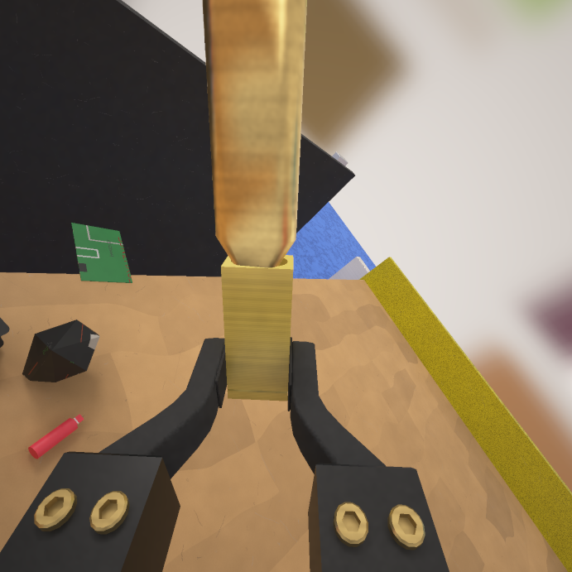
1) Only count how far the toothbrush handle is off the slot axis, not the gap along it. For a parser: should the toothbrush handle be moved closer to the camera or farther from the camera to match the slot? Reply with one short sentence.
It should be moved farther from the camera.

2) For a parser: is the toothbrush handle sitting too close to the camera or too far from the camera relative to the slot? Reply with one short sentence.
It is too close to the camera.

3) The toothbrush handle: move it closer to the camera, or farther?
Farther

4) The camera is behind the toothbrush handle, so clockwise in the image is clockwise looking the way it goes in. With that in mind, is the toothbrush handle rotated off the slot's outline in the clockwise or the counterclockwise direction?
It's rotated off in the clockwise direction.

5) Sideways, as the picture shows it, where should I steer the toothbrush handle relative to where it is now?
Further right
